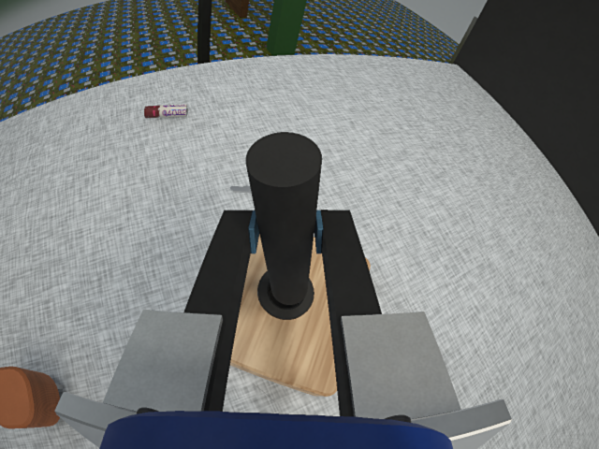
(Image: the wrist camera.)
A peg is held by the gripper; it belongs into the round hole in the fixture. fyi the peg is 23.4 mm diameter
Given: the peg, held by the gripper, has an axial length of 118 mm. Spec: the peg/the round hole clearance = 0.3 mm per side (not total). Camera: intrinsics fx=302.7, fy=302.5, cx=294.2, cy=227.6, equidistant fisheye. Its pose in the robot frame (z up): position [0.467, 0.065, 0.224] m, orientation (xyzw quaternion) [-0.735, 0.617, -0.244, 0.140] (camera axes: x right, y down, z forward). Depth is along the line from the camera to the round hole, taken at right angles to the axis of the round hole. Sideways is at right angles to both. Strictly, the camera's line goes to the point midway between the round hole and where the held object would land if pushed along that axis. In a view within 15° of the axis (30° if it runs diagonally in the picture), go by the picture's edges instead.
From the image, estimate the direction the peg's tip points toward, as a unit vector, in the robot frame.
[0.03, -0.18, -0.98]
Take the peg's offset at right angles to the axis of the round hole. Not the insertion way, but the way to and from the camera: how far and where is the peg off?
1.5 mm too close to the camera
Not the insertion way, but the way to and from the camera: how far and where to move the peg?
1.5 mm farther from the camera
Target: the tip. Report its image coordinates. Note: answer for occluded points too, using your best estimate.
(289, 287)
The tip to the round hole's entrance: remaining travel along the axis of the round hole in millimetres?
12.2 mm
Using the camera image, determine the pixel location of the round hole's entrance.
(286, 291)
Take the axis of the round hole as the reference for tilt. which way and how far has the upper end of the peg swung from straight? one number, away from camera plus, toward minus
-5°
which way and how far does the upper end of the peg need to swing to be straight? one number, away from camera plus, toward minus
+5°
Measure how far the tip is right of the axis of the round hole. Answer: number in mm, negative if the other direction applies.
+0.8
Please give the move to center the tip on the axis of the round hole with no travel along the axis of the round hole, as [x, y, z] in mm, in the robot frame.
[1.7, 0.3, 0.0]
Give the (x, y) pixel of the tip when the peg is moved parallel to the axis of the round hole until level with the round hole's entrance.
(286, 293)
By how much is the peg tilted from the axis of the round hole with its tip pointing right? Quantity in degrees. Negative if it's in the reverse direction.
+9
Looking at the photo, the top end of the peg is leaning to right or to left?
left
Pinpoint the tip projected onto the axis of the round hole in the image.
(289, 285)
